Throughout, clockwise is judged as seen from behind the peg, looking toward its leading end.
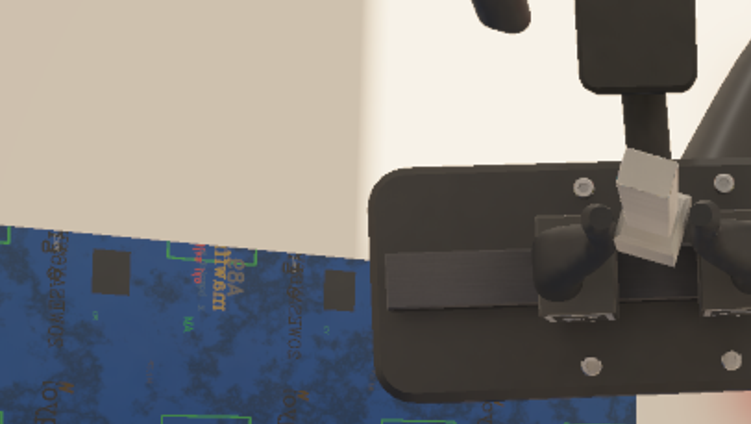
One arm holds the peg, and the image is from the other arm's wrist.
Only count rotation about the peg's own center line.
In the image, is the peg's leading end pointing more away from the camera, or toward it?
toward

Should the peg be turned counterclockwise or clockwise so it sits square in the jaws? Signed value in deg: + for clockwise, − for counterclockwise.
18
